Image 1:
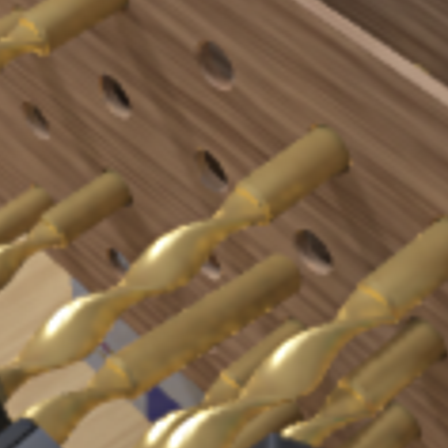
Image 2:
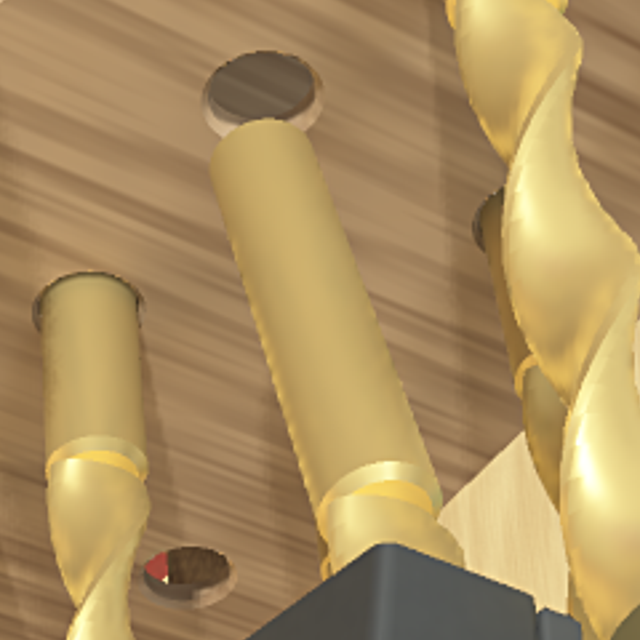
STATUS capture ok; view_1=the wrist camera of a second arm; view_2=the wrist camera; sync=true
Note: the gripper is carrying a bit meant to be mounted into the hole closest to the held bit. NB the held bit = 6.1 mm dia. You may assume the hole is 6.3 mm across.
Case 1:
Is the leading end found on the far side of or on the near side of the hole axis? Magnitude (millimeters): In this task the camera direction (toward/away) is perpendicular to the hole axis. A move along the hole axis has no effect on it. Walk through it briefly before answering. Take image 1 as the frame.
Image 1: leading end at (287, 272), hole at (312, 251)
Image 2: leading end at (260, 158), hole at (262, 99)
Let g be the gap along the axis, d the offset away from image 1's camera, and s the offset downward in image 1
s ≈ 0.1 mm
In image 1 it looks 4.3 mm out along the axis: 0.86 g + 0.51 d = 4.3
In image 2 it looks -0.6 mm across the axis (right is positive): -0.91 d + 0.41 s = -0.6
Solving: g = 4.6 mm, d = 0.7 mm
Final answer: 0.7 mm to the far side
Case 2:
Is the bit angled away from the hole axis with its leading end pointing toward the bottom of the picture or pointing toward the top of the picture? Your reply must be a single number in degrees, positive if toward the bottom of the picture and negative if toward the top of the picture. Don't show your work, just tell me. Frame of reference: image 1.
4
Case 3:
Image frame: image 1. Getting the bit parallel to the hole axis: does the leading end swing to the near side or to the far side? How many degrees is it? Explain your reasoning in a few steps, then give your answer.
If it were straight, the bit would be seen about 61° from end-on
It's seen about 52° from end-on
Its tail end leans 61 - 52 = 9° to the near side, so its leading end points to the far side
Final answer: 9° to the near side
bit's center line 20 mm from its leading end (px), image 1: (181, 340)
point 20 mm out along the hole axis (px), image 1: (204, 333)
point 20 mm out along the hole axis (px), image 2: (295, 347)
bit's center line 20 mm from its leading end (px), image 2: (334, 376)
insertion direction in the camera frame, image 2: [-0.08, -0.74, 0.66]
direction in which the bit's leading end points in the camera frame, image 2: [-0.18, -0.64, 0.75]
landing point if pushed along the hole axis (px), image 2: (253, 106)
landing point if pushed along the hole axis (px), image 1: (311, 254)
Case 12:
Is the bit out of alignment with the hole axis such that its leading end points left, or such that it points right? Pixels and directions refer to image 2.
left
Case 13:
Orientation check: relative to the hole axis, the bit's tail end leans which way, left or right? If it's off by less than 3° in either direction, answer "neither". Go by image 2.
right
